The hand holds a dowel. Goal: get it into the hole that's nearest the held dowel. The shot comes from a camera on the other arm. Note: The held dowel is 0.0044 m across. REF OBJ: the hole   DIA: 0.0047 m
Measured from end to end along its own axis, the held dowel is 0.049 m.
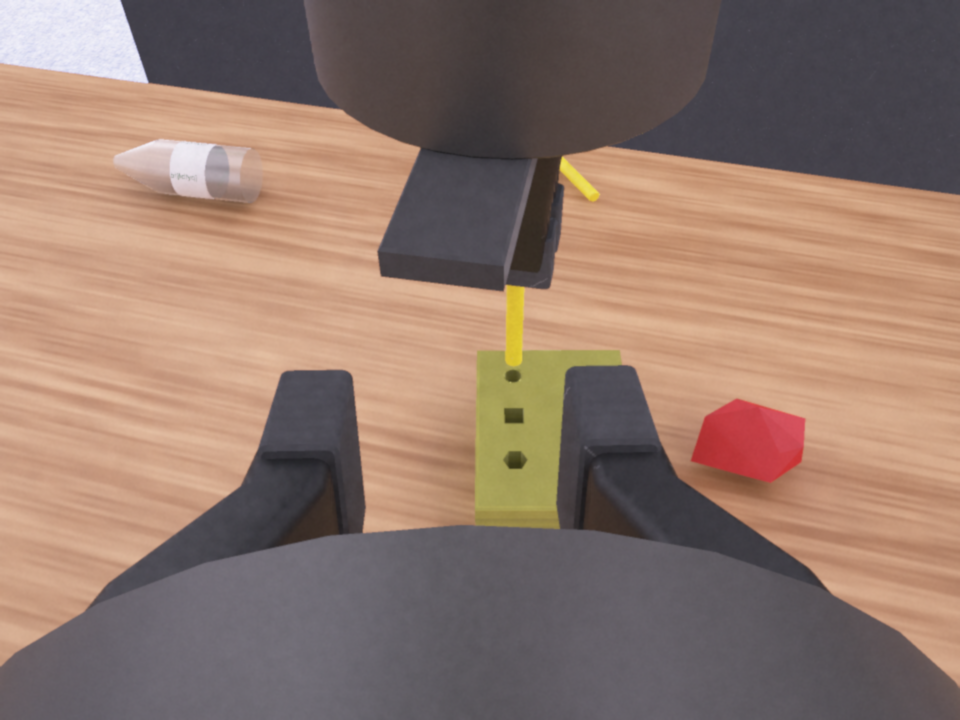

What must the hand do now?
It's lined up and straight, so push it straight in.
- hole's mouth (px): [513, 374]
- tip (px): [513, 360]
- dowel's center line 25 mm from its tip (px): [515, 294]
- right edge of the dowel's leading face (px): [521, 361]
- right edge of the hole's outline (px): [521, 375]
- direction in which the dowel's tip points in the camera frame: [0.01, 0.67, 0.75]
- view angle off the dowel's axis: 42°
